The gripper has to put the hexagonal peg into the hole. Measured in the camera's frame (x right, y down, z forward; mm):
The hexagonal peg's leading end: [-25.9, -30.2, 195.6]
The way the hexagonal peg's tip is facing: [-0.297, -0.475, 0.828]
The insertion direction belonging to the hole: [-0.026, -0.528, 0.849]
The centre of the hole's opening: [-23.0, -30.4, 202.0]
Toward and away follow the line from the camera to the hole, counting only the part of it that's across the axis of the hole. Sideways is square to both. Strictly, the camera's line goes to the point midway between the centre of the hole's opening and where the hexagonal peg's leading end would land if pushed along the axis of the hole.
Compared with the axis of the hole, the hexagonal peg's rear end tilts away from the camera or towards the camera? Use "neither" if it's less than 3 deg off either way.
Towards
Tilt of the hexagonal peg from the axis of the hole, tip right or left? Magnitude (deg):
15 deg left
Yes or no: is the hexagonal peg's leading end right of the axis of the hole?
No
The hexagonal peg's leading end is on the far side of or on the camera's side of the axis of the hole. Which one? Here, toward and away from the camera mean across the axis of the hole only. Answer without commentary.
Camera's side
